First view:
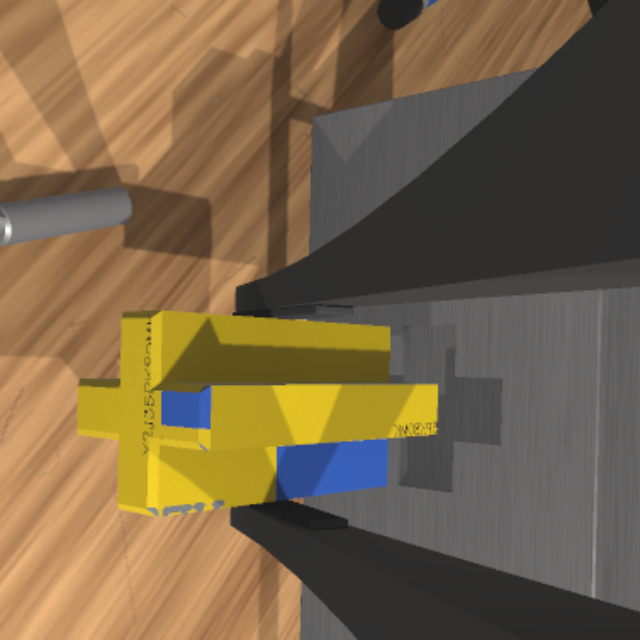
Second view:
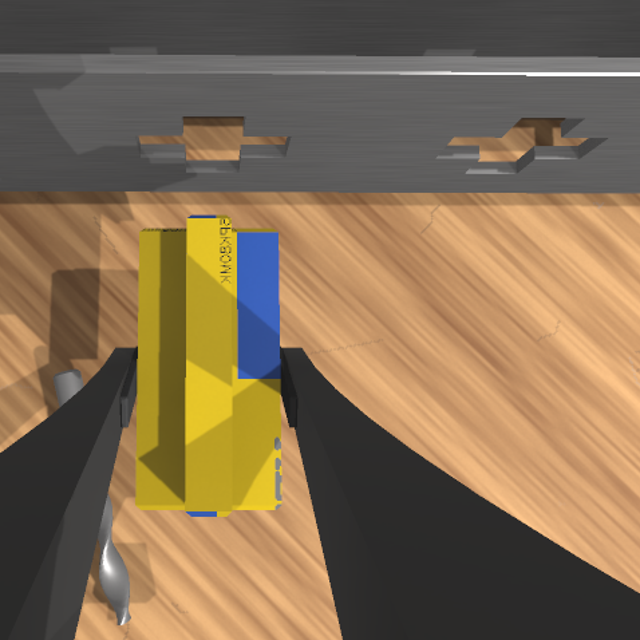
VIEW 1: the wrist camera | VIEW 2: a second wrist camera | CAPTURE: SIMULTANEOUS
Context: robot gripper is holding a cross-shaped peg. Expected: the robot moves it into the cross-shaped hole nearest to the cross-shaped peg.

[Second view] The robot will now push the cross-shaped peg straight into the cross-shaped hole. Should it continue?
Yes. It's lined up and straight, so slide it straight in.
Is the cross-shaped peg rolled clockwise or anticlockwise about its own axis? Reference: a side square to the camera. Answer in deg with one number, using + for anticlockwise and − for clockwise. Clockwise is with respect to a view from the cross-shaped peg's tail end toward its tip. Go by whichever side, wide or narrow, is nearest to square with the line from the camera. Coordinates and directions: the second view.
0.0
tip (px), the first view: (372, 405)
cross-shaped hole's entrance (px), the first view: (426, 407)
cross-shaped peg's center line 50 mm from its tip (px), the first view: (198, 410)
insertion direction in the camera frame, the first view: [0.71, 0.02, 0.70]
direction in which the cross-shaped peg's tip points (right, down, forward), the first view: [0.71, 0.02, 0.71]
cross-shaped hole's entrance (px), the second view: (213, 147)
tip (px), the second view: (209, 232)
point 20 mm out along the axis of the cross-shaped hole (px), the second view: (212, 227)
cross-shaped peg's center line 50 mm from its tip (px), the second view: (208, 445)
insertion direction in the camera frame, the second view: [0.00, -0.99, 0.14]
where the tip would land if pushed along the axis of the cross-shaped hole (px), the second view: (209, 146)
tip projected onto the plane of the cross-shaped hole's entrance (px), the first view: (429, 403)
